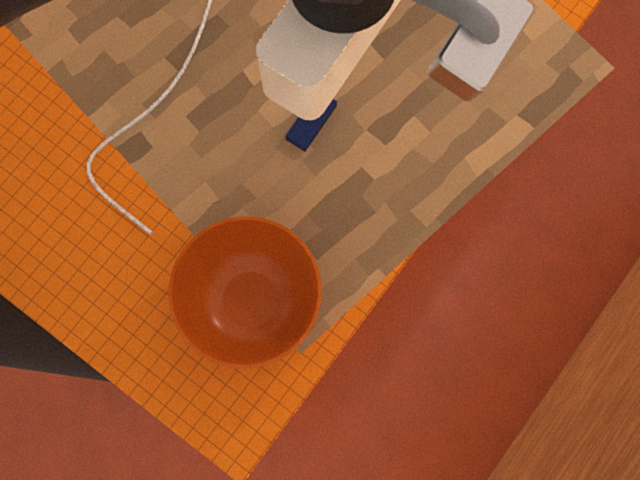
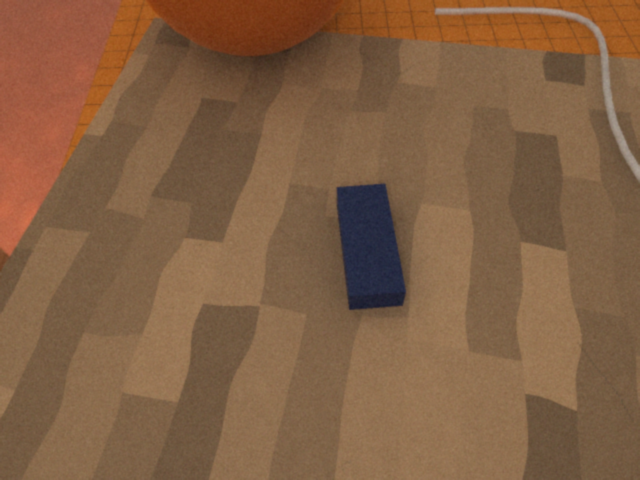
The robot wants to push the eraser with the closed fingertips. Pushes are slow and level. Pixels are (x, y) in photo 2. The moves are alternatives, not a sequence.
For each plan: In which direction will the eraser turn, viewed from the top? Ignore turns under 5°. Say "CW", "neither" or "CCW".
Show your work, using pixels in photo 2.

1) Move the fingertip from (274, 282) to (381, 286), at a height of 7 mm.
Center of mass: (368, 243)
Looking along the push, its line passes 21 mm right of the center of mass.
Pushing on the right turns it counterclockwise.
Answer: CCW

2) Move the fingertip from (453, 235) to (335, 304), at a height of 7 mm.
Center of mass: (368, 243)
Looking along the push, its line passes 17 mm left of the center of mass.
Pushing on the left turns it clockwise.
Answer: CW

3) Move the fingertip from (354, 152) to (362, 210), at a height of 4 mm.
Center of mass: (368, 243)
The line of the push goes through the center of mass.
That leaves almost no lever to turn it.
Answer: neither

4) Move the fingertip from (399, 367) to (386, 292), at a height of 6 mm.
Center of mass: (368, 243)
Looking along the push, its line passes 4 mm right of the center of mass.
That leaves almost no lever to turn it.
Answer: neither

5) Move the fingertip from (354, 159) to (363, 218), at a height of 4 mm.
Center of mass: (368, 243)
The line of the push goes through the center of mass.
That leaves almost no lever to turn it.
Answer: neither
